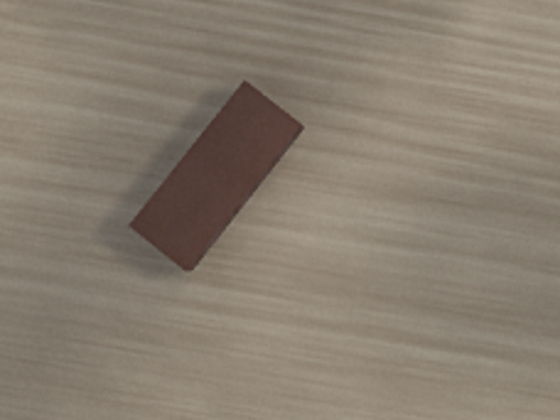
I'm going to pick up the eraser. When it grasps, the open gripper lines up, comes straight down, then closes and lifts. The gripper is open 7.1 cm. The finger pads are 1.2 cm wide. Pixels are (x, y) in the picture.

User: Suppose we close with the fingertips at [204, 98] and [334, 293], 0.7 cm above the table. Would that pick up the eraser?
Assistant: Yes
